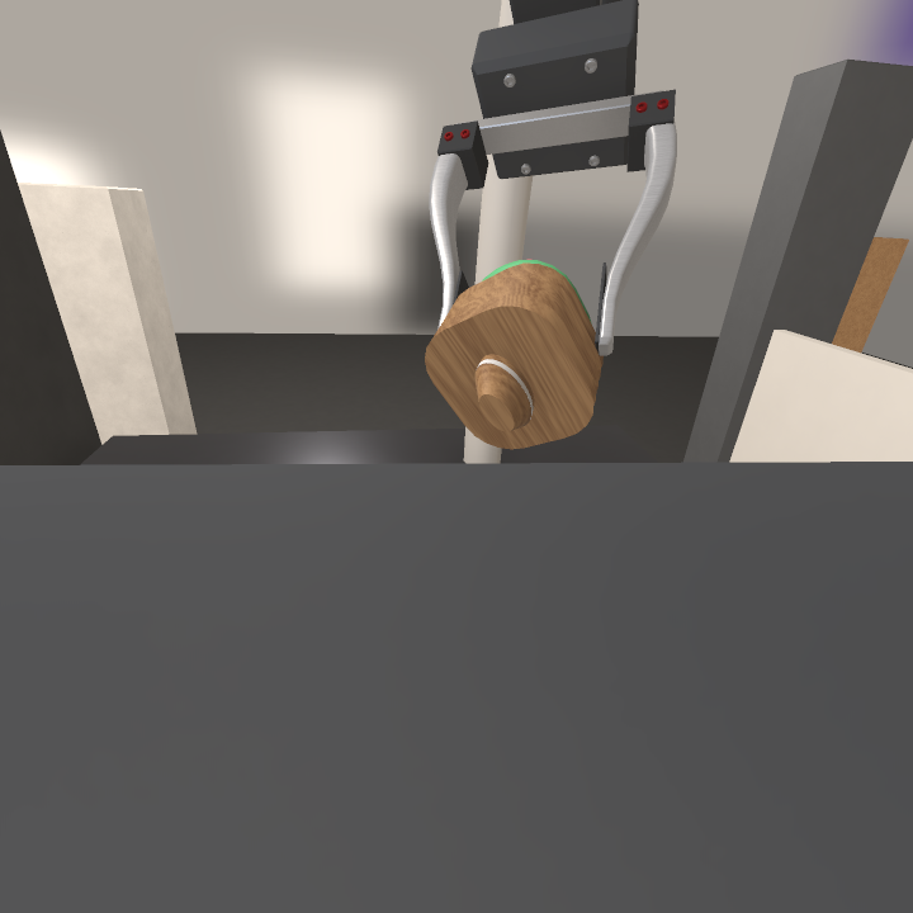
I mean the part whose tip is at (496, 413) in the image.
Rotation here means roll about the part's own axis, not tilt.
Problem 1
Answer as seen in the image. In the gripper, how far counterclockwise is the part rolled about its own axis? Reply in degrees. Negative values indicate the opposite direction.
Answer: 24
